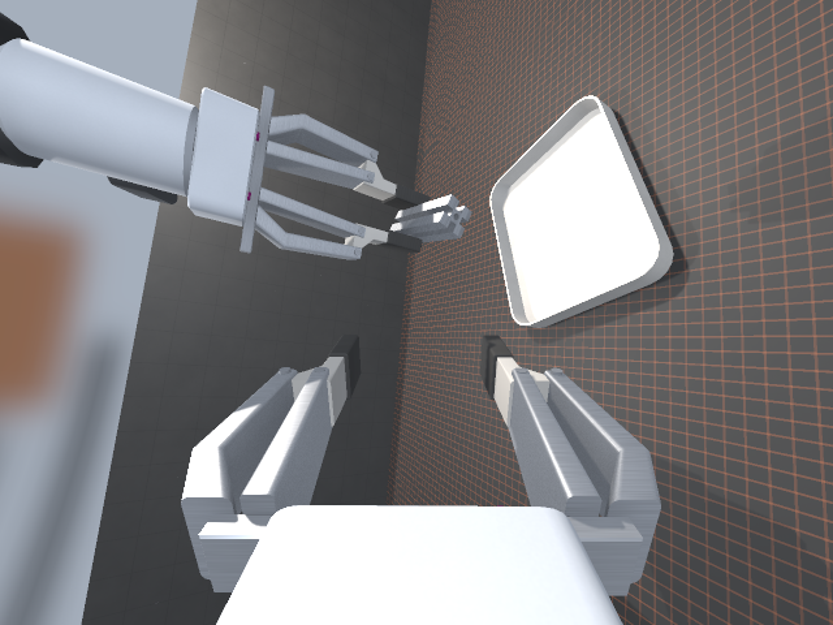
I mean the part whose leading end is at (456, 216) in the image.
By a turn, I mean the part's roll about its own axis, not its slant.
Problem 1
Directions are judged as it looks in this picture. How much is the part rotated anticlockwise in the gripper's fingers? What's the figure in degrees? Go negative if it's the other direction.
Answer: -17
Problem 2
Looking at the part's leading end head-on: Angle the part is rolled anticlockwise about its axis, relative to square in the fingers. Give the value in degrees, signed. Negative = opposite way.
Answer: -17
